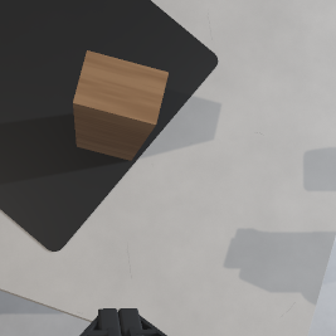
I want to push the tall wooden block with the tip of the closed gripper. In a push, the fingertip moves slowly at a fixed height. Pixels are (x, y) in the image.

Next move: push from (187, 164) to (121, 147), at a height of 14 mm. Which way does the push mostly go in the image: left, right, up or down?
left

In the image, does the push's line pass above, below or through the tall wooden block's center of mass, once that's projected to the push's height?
Below it

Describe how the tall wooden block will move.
It slides, and turns clockwise by about 30° (seen from above).
